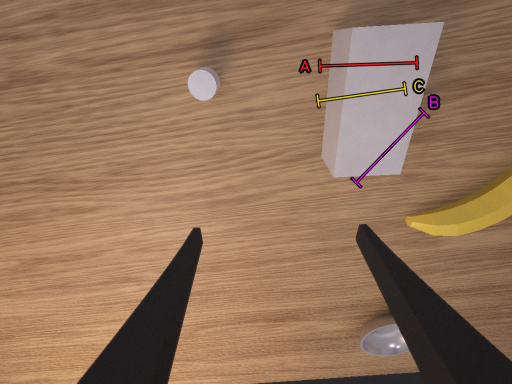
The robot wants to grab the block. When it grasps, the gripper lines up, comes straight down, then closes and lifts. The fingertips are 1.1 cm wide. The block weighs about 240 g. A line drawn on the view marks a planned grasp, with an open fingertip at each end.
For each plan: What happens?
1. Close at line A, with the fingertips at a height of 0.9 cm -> It's held firmly, and lifts cleanly.
